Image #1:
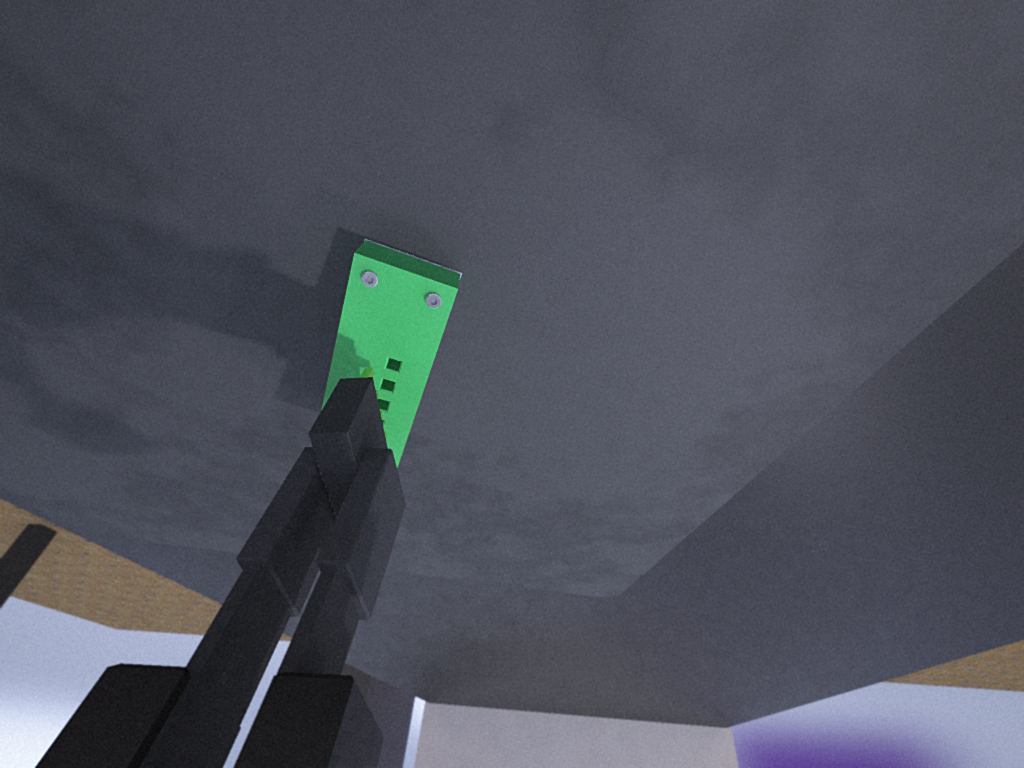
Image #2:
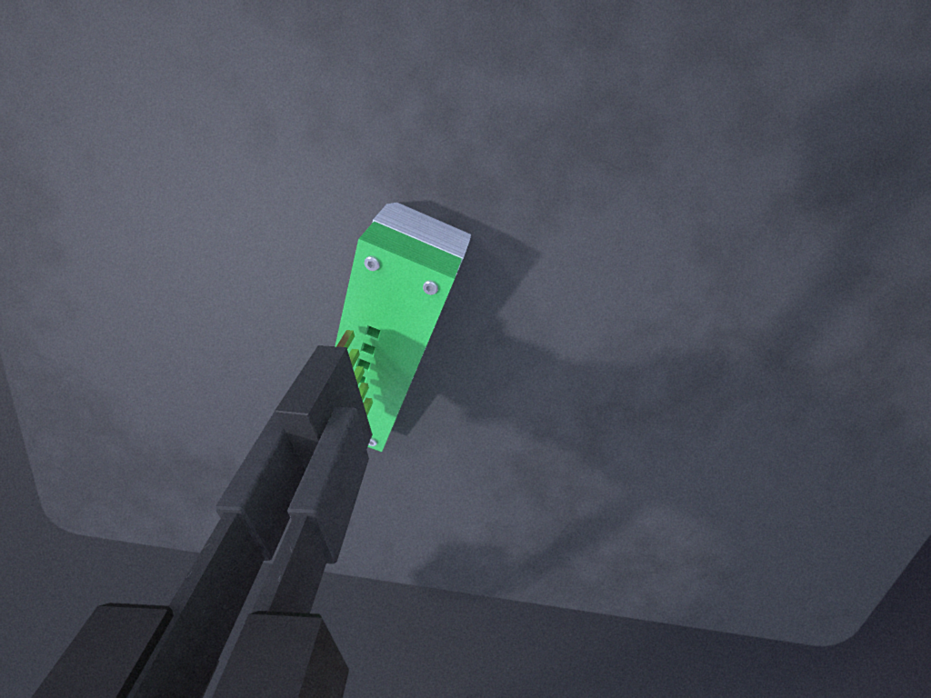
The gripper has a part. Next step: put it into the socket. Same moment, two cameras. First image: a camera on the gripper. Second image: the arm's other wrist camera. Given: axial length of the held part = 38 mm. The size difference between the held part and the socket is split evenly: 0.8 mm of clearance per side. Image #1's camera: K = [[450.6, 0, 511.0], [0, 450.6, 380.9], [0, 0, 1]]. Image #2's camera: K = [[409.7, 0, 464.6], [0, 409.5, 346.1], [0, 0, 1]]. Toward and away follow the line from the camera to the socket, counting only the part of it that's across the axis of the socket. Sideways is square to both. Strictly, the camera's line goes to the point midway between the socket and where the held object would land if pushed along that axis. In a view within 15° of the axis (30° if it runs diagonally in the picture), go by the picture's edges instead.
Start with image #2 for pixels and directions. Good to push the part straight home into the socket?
Not yet. Turn the part 23° clockwise, as seen from its back end. Shift the part 1 mm away from the camera. Then slide it straight in.

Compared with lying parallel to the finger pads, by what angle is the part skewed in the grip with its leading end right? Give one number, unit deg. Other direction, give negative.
6
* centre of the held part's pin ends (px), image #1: (378, 414)
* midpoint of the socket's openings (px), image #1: (381, 405)
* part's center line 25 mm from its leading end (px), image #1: (359, 465)
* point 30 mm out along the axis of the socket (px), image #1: (359, 468)
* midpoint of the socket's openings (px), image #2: (363, 365)
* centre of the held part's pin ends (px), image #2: (360, 369)
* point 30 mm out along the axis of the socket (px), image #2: (328, 430)
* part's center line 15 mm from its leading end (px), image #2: (344, 400)
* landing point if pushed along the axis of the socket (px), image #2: (364, 362)
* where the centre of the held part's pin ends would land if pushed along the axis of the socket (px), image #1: (381, 408)

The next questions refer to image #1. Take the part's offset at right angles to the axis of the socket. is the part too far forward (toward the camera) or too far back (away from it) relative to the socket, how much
too far back, 1 mm

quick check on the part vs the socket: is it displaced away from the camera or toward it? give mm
away from the camera, 1 mm
